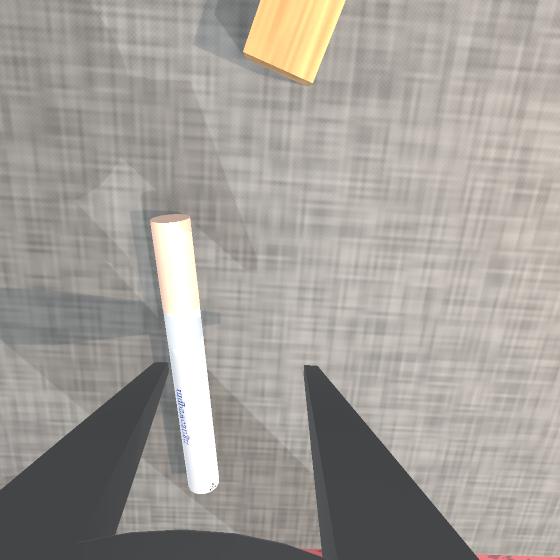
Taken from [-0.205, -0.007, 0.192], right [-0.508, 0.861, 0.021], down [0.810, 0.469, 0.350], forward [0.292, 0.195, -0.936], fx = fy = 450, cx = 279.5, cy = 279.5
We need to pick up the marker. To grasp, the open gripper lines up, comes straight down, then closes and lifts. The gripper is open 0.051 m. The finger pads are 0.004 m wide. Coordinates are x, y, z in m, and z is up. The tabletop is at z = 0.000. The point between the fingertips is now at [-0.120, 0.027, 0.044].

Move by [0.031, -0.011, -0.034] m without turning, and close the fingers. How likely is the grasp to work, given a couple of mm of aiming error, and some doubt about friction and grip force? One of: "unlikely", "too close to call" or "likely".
too close to call

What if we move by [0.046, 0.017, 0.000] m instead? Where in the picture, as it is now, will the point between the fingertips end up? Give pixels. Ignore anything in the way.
[219, 469]

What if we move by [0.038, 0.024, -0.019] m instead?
[245, 430]

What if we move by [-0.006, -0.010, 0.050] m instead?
[201, 433]

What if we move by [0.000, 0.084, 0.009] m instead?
[421, 471]

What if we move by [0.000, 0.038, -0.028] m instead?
[315, 371]

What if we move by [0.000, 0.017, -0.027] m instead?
[275, 352]

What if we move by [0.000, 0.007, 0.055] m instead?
[245, 490]
